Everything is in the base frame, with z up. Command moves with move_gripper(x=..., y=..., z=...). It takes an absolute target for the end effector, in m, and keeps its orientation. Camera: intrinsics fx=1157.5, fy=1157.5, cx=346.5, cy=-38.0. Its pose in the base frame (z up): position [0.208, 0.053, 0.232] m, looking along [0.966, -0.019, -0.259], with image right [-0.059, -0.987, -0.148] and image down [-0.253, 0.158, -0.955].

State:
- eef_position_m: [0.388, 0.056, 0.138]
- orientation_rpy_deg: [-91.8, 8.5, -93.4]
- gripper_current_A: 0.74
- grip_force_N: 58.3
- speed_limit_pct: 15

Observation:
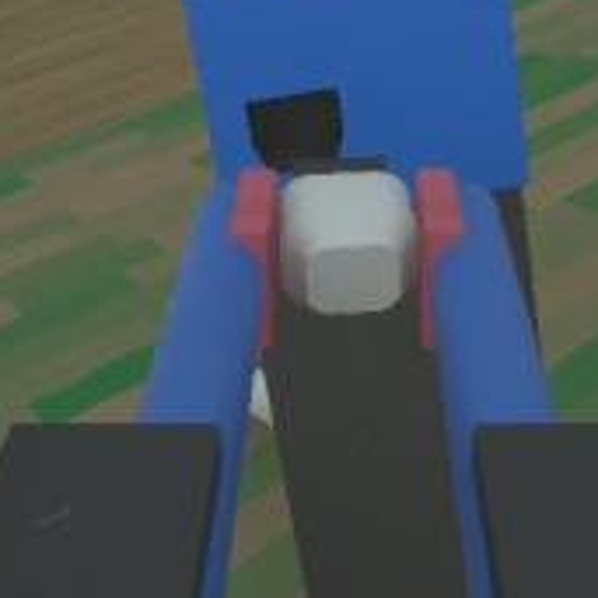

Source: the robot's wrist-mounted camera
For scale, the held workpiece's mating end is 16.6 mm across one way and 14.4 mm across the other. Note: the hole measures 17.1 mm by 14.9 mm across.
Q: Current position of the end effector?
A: [0.388, 0.056, 0.138]
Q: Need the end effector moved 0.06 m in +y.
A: move_gripper(x=0.388, y=0.116, z=0.138)
